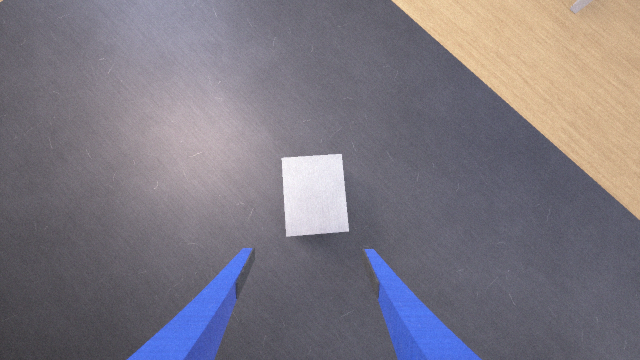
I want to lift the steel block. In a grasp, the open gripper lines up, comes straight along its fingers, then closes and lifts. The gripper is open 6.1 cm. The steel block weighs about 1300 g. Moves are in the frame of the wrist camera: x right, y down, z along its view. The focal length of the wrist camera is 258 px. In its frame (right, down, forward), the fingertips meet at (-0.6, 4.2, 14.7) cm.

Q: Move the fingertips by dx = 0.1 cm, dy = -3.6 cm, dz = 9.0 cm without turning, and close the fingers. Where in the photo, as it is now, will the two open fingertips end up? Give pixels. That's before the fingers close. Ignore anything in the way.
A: (281, 186) and (347, 187)

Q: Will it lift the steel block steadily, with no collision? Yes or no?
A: Yes

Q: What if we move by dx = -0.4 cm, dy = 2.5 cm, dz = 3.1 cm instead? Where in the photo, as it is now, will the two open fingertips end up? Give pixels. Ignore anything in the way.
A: (260, 277) and (349, 277)

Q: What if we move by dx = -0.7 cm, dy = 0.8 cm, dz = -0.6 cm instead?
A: (239, 270) and (350, 270)
